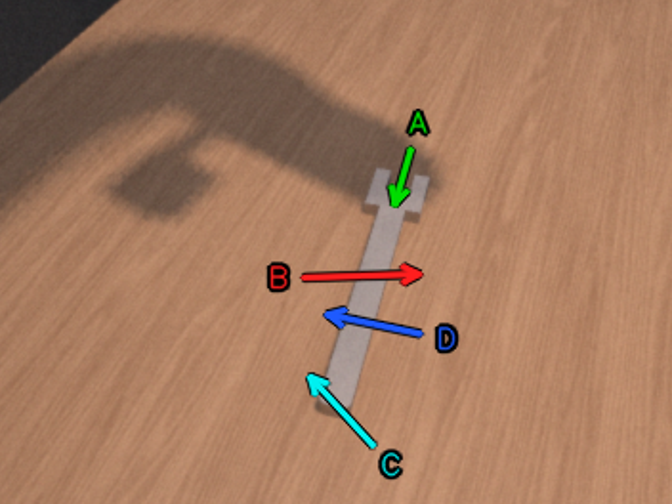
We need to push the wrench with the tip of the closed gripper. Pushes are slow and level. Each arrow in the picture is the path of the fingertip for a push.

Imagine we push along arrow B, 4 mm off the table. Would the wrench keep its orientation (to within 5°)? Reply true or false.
false
